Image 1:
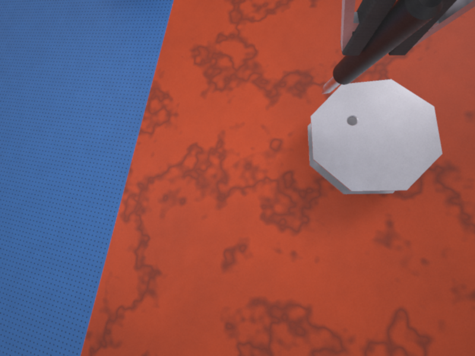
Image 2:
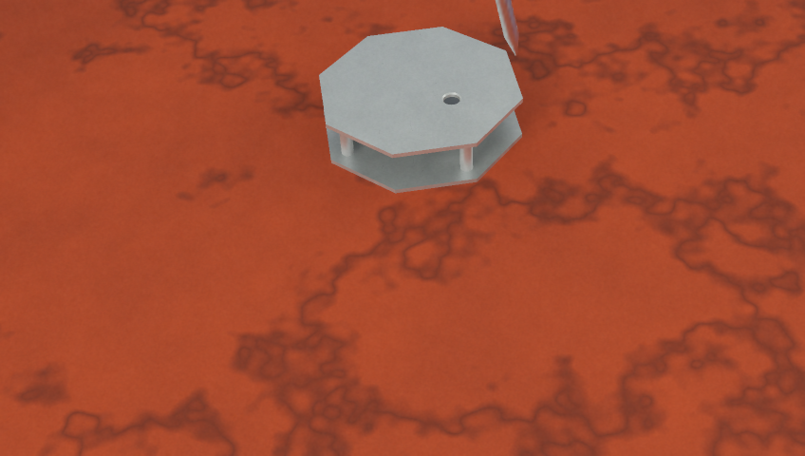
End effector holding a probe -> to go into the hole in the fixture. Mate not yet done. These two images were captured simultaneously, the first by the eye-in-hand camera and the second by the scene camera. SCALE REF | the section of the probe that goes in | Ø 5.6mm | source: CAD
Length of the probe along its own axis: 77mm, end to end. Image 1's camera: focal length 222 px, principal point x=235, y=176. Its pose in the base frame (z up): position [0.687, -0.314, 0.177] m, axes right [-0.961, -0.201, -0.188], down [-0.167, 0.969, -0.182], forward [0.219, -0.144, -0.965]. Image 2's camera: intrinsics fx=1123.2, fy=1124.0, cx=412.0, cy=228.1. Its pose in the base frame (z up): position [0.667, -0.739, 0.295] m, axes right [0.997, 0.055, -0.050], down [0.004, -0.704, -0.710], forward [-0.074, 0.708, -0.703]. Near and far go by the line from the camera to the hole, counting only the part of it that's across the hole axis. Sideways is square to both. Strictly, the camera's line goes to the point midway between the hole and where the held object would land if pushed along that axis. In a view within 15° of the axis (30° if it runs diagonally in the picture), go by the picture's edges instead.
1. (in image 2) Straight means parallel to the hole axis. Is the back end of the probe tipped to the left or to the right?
left

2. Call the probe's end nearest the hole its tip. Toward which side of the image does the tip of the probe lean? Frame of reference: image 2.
Right

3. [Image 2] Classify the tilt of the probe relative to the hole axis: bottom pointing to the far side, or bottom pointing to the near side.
near side

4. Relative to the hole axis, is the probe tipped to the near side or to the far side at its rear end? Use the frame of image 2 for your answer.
far side

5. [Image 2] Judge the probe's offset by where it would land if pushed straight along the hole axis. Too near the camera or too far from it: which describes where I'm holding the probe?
Too near the camera.

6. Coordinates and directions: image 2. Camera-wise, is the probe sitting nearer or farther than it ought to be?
nearer
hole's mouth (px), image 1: x=352, y=120
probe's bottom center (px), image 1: x=322, y=93
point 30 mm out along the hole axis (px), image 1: x=369, y=98
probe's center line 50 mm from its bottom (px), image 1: x=371, y=48
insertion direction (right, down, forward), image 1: [0.19, 0.18, 0.97]
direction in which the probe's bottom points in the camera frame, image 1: [0.00, -0.02, 1.00]
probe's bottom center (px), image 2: x=516, y=55
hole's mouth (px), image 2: x=451, y=98
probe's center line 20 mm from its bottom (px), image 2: x=504, y=6
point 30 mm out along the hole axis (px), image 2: x=449, y=35
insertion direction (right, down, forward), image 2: [0.05, 0.71, 0.70]
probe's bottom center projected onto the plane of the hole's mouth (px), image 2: x=515, y=105
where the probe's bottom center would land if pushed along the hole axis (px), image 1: x=316, y=111

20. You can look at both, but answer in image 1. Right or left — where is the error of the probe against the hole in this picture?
Left
